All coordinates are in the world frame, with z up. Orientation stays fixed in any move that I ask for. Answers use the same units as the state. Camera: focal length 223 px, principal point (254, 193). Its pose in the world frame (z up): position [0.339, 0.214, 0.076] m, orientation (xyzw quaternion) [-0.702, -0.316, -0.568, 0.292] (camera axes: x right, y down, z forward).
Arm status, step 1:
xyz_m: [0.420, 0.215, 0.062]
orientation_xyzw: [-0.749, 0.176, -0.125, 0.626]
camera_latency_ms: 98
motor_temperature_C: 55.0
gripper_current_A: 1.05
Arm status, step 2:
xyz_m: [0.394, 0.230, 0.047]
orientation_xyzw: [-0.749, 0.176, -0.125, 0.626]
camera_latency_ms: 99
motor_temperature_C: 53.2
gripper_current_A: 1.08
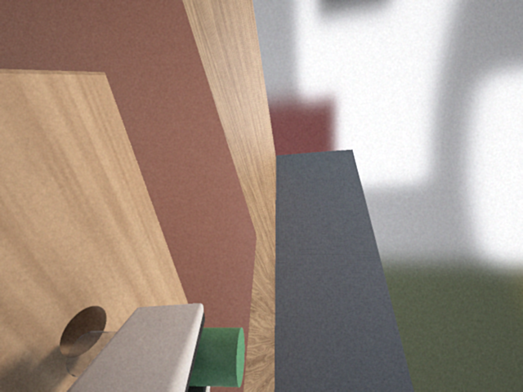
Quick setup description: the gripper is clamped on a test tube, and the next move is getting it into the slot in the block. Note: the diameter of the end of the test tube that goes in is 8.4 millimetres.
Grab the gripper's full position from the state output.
[0.394, 0.230, 0.047]
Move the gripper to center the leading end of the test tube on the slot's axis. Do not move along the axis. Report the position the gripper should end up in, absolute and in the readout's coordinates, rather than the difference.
[0.394, 0.234, 0.048]
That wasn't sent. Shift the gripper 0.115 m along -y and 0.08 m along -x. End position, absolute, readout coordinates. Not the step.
[0.314, 0.115, 0.047]
